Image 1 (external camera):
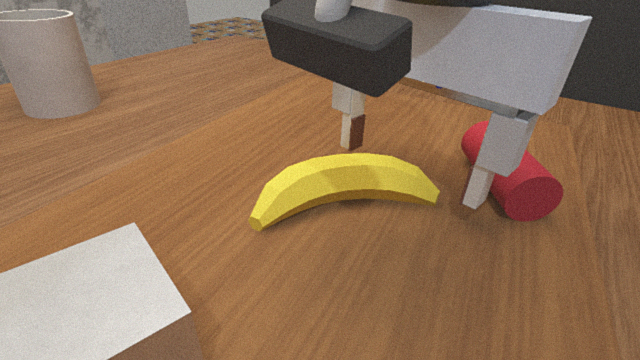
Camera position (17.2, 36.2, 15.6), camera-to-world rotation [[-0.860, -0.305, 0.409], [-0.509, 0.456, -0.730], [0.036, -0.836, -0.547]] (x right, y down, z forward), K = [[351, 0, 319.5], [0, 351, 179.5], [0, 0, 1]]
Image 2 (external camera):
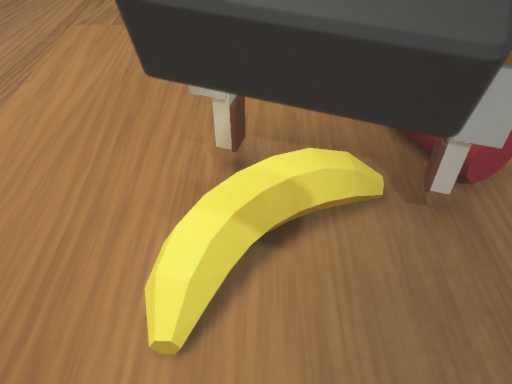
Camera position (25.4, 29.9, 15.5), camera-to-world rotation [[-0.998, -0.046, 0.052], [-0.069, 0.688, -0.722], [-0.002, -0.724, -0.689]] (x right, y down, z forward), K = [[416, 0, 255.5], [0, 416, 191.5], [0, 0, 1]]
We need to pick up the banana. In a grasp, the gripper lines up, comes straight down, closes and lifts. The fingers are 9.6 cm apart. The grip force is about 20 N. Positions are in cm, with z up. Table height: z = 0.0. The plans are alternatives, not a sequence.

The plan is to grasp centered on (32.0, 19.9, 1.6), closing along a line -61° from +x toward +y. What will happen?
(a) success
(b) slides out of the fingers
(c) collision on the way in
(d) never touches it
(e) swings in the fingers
d

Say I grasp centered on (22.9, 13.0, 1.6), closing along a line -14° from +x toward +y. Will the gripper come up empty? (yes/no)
yes

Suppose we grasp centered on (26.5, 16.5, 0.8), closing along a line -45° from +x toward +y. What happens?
It's held firmly, and lifts cleanly.

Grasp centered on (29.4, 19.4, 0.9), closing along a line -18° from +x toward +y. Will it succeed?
Yes

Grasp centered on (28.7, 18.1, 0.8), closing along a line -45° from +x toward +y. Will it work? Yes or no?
Yes
